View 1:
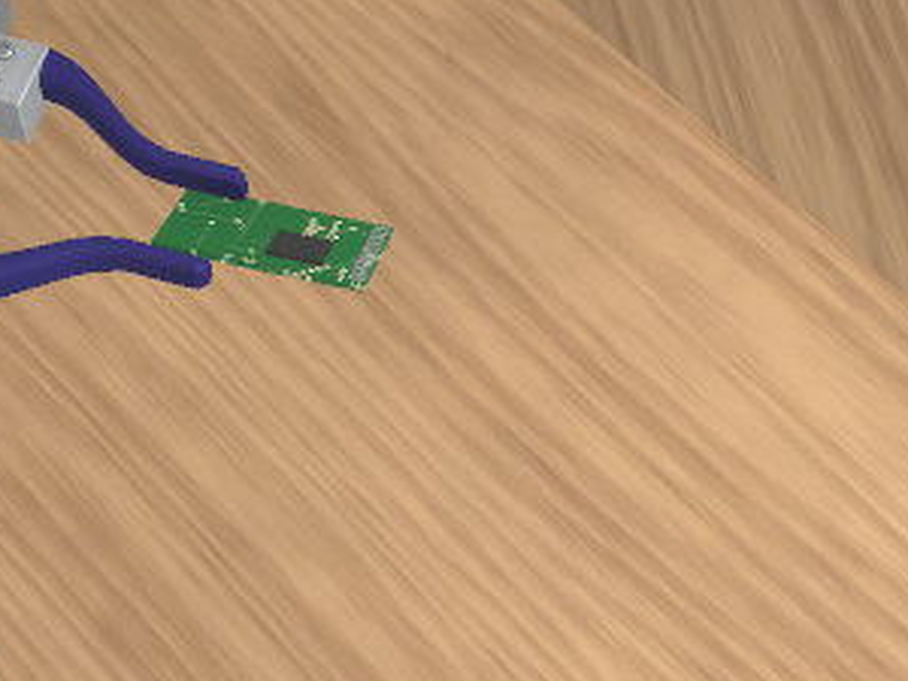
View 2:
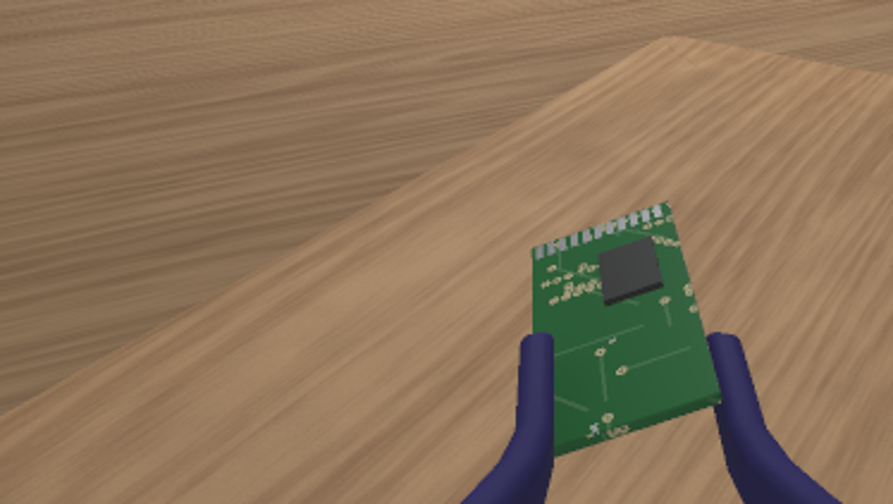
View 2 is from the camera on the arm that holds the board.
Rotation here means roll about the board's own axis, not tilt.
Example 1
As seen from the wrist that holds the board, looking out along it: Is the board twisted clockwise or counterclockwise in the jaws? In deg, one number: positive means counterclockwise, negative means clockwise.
20.7

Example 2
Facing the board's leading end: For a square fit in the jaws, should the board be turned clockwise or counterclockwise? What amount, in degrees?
Counterclockwise, 20.7°

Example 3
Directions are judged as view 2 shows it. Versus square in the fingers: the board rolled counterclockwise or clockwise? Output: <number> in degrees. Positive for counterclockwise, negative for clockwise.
20.7

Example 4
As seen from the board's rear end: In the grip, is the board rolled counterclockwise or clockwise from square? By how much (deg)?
Counterclockwise, 20.7°
